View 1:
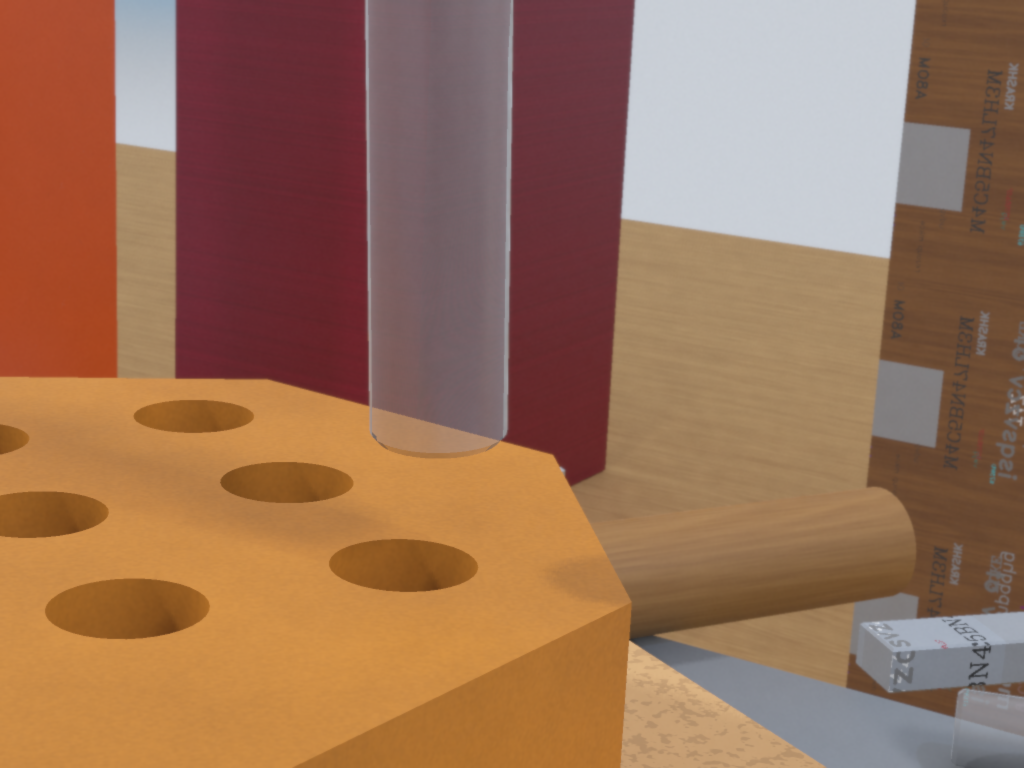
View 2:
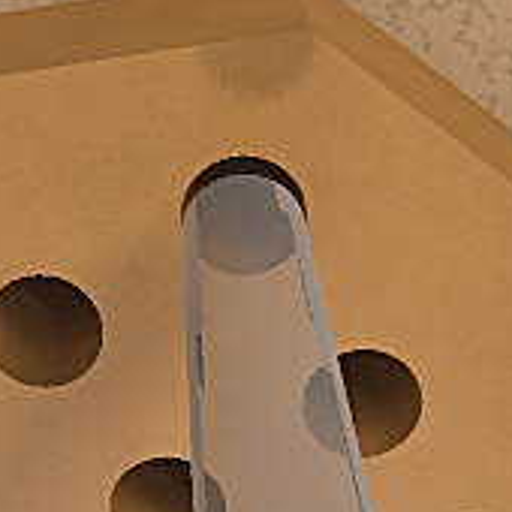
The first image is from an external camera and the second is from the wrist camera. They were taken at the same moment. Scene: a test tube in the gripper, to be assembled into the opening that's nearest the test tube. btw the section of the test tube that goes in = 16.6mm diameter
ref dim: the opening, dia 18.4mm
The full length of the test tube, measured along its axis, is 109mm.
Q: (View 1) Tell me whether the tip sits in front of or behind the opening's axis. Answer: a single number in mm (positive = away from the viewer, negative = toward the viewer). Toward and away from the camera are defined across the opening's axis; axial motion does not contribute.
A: -0.1

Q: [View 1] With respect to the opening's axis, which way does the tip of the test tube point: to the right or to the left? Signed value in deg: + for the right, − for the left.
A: 2

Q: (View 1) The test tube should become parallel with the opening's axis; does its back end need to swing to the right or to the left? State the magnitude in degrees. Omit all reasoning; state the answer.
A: right, 2 degrees

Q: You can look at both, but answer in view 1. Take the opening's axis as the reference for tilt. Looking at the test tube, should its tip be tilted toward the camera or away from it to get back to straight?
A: toward

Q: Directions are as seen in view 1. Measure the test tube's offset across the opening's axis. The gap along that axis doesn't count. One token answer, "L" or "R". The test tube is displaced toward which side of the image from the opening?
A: R

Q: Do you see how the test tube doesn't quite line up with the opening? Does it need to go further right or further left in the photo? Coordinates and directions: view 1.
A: It needs to go further left.

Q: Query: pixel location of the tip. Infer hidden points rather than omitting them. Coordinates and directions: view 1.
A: (438, 437)

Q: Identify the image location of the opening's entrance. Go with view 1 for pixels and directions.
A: (403, 564)

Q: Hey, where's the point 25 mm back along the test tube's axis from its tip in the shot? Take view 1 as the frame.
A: (438, 235)

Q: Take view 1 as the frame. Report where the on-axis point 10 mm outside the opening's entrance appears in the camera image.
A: (406, 487)

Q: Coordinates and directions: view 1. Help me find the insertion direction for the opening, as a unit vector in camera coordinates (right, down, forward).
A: [-0.05, 0.97, 0.26]

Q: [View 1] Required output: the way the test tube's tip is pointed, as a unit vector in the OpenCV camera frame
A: [-0.01, 0.95, 0.31]

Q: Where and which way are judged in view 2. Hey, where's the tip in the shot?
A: (243, 230)

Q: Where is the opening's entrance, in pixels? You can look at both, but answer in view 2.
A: (243, 216)

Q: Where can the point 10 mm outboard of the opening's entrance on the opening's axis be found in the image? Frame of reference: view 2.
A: (243, 239)

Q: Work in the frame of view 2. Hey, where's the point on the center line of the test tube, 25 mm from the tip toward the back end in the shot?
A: (253, 305)

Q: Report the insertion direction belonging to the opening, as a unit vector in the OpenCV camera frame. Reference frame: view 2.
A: [-0.07, -0.42, 0.90]

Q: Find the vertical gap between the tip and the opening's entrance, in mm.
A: 16.5 mm

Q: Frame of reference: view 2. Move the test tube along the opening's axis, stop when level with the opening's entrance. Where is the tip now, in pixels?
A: (243, 192)

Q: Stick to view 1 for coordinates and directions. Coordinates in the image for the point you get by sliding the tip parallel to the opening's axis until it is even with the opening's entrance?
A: (433, 565)
